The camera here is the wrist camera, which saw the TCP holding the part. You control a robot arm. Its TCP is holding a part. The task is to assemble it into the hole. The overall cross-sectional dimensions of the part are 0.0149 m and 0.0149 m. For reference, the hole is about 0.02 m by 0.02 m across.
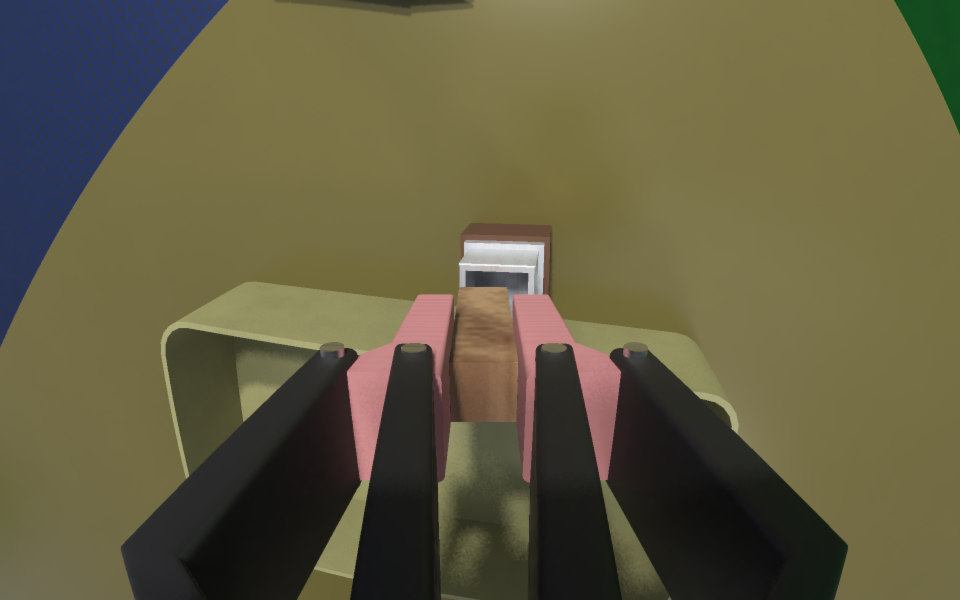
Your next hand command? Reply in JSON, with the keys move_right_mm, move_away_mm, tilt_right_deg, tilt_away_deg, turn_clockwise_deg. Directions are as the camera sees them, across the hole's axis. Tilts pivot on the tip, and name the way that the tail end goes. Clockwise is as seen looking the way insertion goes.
{"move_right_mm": 3.1, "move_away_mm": -2.7, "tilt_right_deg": -7, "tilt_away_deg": 3, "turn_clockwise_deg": 0}
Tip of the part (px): (483, 309)
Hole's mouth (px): (496, 301)
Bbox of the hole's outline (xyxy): [465, 270, 528, 332]
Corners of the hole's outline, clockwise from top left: (465, 270), (528, 272), (526, 332), (466, 329)
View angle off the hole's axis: 19°
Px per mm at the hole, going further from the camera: 2.9
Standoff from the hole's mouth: 3.7 mm
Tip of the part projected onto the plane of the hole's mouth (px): (484, 305)
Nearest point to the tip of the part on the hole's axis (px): (495, 305)
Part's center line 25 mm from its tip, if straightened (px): (470, 339)
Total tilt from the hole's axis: 8°
